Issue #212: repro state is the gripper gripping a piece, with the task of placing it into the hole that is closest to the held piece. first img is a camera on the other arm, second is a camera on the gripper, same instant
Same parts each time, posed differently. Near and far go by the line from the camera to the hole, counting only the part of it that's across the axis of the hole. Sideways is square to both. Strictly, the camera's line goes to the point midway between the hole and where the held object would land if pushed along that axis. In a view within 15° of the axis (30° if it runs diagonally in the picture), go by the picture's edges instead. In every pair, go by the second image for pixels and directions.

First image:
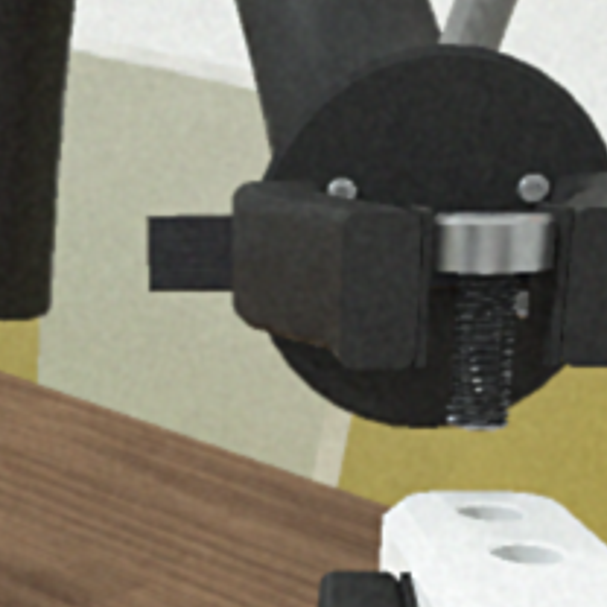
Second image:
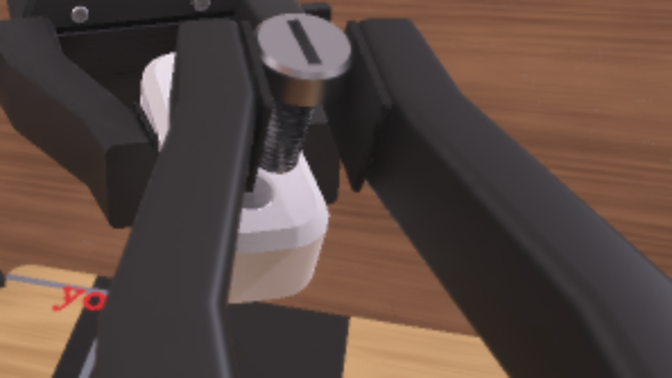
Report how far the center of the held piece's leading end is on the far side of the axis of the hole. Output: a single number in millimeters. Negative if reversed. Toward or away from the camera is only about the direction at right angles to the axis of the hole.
-1.4
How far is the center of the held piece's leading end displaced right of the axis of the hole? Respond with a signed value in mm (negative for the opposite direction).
3.1
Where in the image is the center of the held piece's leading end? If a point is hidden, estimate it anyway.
x=274, y=157
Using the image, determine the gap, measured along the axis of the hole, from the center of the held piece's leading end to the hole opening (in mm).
10.9 mm

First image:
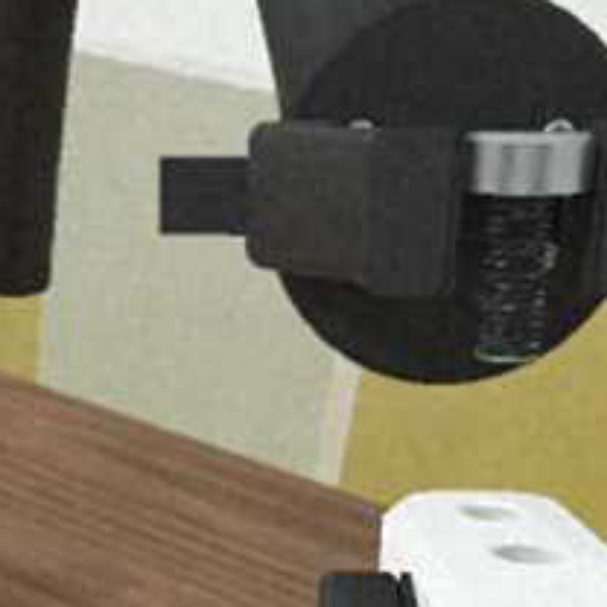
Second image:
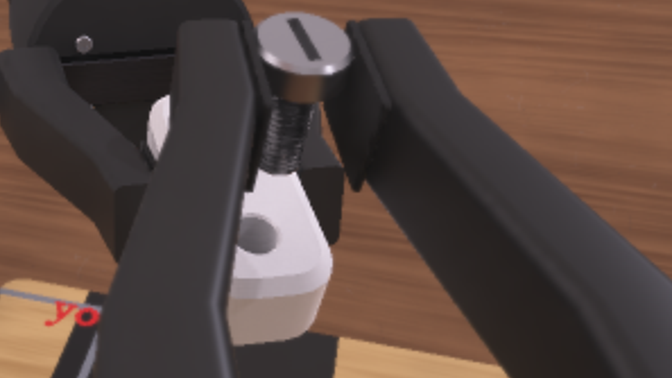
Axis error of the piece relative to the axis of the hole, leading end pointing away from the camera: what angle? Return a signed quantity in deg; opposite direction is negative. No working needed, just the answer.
-3
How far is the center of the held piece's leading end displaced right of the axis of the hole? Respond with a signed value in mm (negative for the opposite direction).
0.2
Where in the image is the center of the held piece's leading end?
x=275, y=160
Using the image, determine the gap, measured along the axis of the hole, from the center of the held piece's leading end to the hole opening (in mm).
20.1 mm
